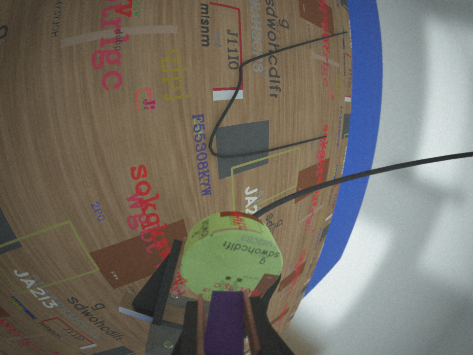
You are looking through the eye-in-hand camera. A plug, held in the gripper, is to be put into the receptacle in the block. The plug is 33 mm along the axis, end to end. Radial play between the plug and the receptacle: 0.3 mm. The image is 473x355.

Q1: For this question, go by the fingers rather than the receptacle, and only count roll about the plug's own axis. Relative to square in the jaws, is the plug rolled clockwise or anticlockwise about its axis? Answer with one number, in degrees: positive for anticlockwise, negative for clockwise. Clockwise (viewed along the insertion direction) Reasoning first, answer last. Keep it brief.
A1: Across its tip, its midline runs from (220, 281) to (237, 282)
Square in the fingers, that would run from (220, 281) to (237, 282)
So it's rolled about 0°
Answer: 0
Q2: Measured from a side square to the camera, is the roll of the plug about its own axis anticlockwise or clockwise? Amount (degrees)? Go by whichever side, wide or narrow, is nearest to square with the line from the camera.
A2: Anticlockwise, 5°
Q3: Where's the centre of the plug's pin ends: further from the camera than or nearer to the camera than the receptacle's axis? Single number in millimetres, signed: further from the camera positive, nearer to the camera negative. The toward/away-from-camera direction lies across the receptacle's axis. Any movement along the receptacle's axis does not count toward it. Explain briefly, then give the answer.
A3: Tip at (229, 281), receptacle at (233, 279)
Gap along the axis ≈ 3.9 mm
Pushed straight in, it lands at (228, 275)
Its miss has a component of 5.1 px nearer to the camera
Scale that way ≈ 1.58 px/mm
Offset = 5.1 / 1.58 = 3.2 mm
Answer: -3.2
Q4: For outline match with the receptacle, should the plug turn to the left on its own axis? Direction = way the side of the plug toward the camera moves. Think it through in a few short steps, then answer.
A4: Across its tip, its midline runs from (220, 281) to (237, 282)
Matched to the receptacle, that would run from (221, 279) to (237, 284)
So it's rolled about 22° to the left
Answer: No
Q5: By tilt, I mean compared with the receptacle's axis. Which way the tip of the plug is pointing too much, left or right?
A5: It points too much to the right.
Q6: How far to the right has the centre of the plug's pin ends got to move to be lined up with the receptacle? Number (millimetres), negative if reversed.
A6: 2.0
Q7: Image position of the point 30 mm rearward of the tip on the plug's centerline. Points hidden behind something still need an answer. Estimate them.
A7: (224, 349)
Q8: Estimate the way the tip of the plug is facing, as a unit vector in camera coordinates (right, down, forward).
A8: [0.02, -0.25, 0.97]
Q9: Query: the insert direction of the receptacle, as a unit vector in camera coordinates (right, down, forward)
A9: [-0.12, -0.28, 0.95]
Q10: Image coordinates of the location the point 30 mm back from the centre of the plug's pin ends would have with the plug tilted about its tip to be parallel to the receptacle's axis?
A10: (239, 350)
